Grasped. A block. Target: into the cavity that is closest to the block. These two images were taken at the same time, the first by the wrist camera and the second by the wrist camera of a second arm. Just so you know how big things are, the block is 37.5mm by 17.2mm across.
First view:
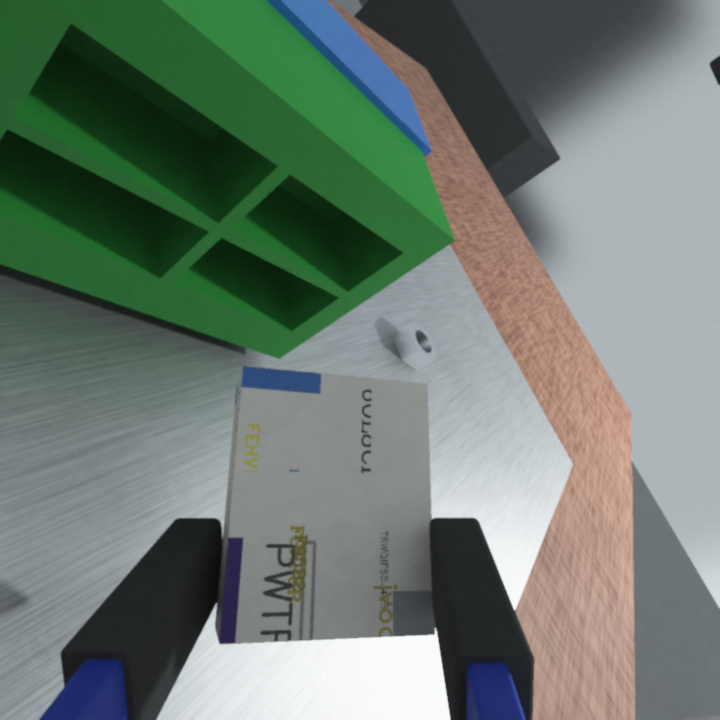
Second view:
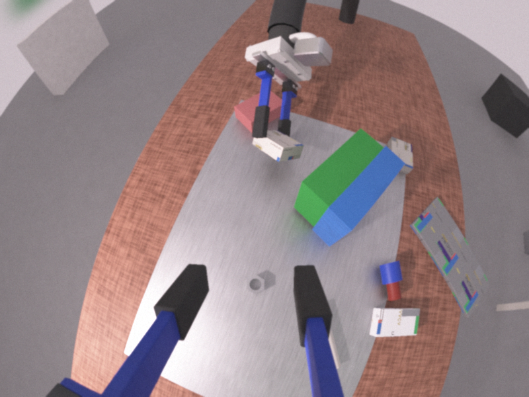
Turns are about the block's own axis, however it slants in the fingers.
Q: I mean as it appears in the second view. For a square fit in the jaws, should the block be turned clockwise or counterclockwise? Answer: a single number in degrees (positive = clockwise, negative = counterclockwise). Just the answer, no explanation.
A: 19.6

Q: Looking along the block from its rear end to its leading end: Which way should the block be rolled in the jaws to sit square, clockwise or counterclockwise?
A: Counterclockwise

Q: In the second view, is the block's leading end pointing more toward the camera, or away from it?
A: Toward
